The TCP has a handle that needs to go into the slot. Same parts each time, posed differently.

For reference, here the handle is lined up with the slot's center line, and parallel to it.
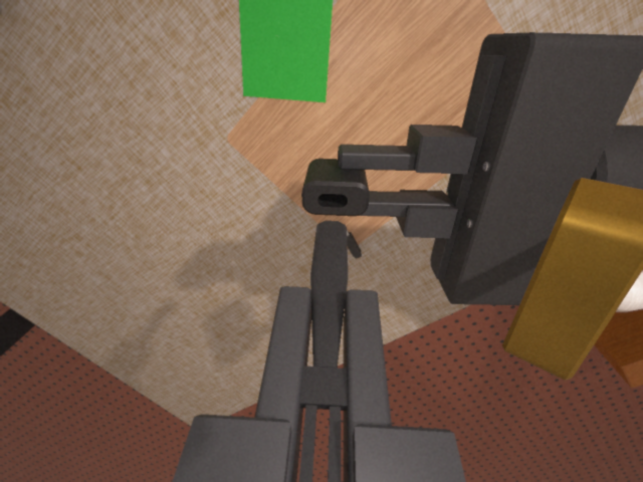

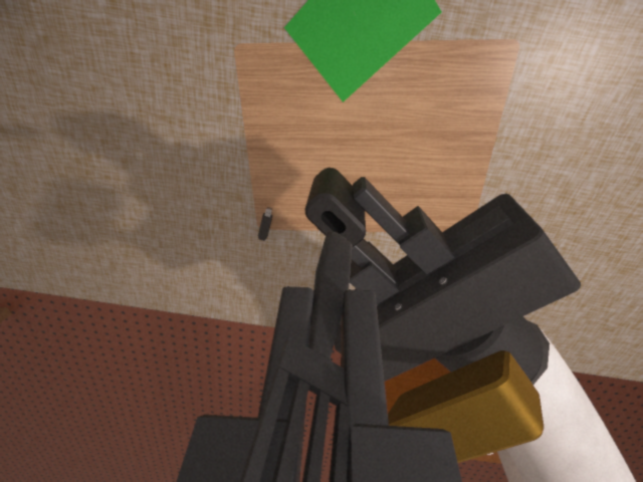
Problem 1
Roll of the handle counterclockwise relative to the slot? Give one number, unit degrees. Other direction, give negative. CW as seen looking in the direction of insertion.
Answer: +14

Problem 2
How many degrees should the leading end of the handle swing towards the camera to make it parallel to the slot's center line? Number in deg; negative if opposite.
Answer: +9

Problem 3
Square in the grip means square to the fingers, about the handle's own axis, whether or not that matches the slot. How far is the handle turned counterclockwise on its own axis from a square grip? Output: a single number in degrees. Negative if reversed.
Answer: -31
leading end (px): (339, 238)
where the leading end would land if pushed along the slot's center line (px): (341, 218)

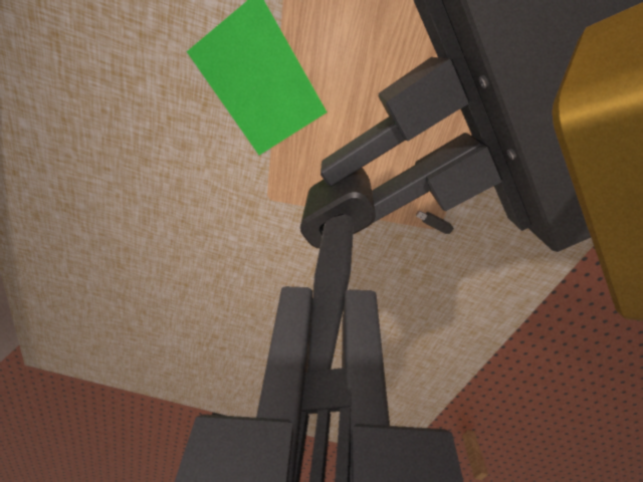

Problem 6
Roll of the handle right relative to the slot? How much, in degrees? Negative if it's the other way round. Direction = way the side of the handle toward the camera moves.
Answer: +14

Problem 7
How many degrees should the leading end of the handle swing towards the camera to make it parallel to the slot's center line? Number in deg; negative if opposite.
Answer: -2

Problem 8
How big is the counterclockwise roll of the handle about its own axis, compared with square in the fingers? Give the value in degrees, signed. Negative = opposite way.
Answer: +22
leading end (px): (339, 218)
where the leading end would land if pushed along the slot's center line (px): (339, 218)

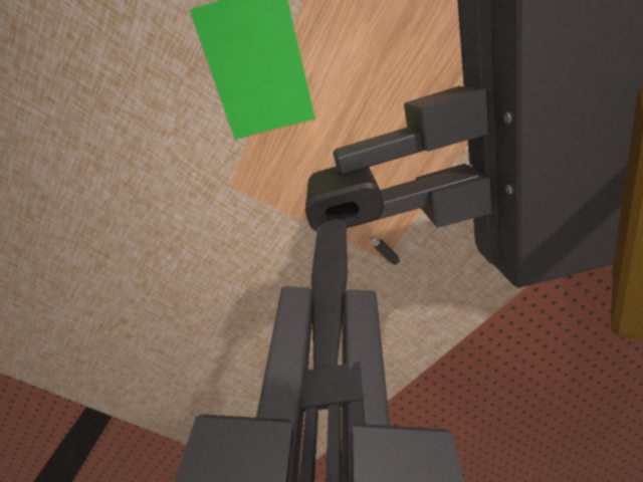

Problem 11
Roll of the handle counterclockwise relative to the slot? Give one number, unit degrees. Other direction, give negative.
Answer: +1

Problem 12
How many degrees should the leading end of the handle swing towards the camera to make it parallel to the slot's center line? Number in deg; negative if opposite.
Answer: -3

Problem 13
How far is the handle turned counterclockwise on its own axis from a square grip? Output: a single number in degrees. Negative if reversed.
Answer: +19
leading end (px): (331, 223)
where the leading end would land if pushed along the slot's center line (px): (331, 222)

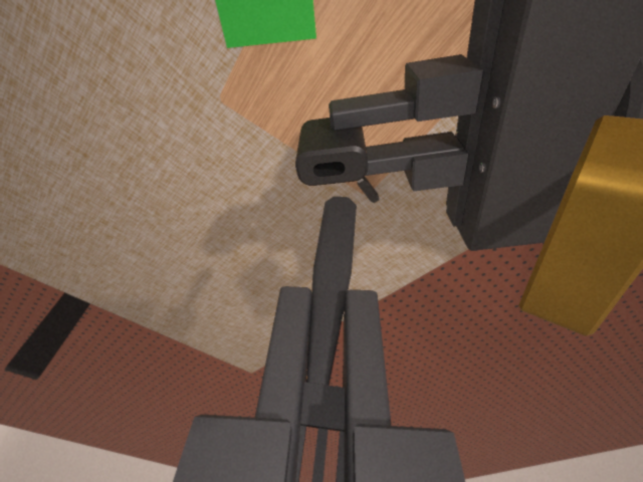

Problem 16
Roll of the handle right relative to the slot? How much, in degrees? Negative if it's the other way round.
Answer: +9

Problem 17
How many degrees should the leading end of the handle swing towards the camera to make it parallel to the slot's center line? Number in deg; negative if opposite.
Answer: -4

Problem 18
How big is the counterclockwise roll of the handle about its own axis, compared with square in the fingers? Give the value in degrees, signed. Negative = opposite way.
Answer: 0
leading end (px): (341, 199)
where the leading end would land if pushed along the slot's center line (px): (340, 167)

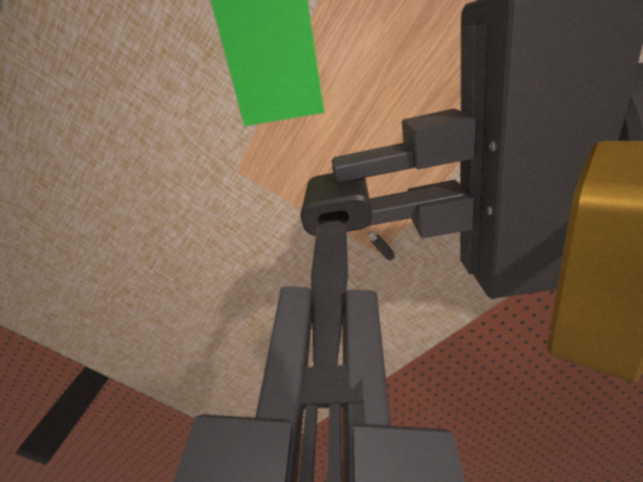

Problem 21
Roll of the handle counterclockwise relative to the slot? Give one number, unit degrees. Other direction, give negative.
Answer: -4

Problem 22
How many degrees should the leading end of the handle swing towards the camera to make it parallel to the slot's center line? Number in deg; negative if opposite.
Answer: 0

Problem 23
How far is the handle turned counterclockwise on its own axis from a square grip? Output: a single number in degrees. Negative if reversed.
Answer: +10
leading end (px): (331, 224)
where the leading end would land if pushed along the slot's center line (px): (332, 212)
